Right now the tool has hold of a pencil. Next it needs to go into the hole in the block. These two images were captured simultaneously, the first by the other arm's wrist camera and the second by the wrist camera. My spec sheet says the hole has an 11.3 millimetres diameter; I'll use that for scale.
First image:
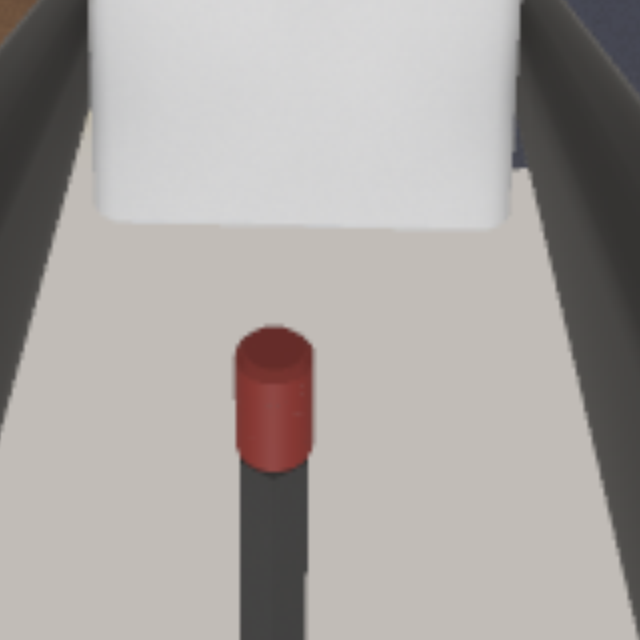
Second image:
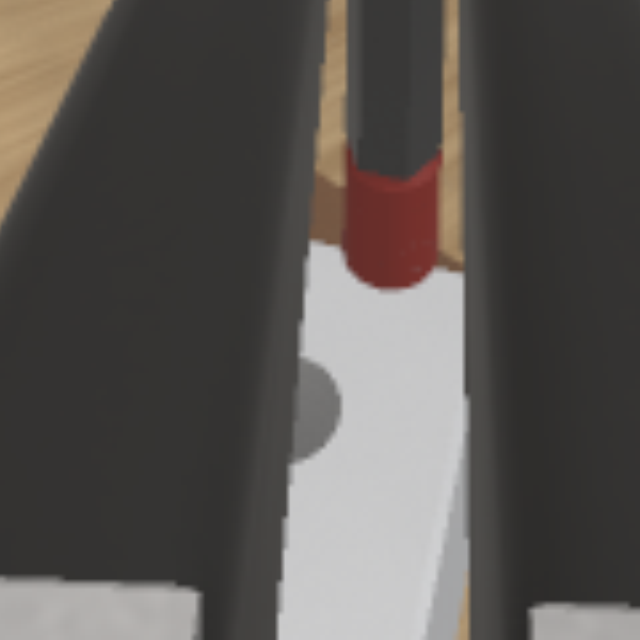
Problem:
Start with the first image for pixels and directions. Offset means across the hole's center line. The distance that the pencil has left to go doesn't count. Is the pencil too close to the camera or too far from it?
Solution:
Too close
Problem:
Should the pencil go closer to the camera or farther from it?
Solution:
Farther
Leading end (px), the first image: (274, 347)
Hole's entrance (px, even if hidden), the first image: (290, 139)
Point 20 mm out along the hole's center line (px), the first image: (289, 293)
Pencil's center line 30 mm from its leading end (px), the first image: (273, 573)
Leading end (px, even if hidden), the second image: (390, 257)
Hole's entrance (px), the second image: (282, 407)
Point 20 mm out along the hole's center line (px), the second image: (281, 241)
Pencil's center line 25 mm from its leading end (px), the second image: (395, 29)
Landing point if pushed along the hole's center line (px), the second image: (387, 418)
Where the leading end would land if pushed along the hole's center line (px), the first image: (275, 189)
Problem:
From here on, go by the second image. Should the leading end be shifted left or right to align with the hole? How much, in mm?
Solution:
Left, 10.0 mm
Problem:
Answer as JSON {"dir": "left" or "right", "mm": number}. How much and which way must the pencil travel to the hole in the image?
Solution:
{"dir": "left", "mm": 10.0}
